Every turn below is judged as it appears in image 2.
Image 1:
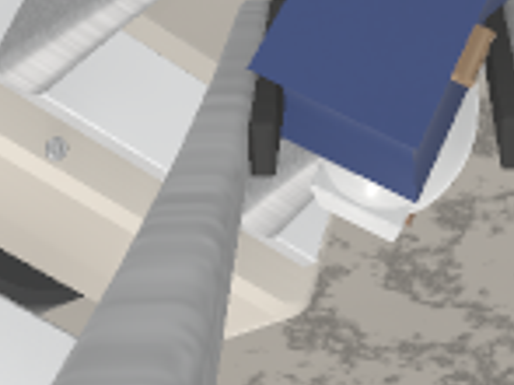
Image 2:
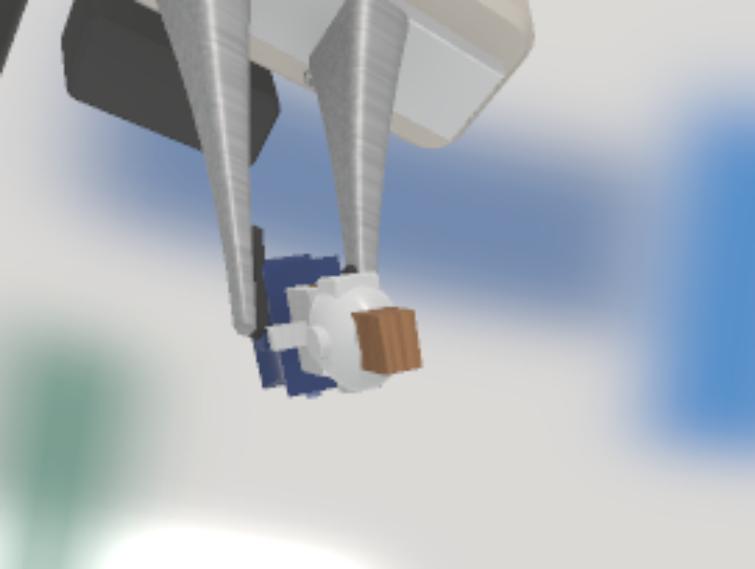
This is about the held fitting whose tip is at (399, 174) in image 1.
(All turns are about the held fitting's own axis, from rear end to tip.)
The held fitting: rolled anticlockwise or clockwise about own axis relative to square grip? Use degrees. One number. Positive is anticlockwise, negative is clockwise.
27

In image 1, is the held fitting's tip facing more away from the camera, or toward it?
Away
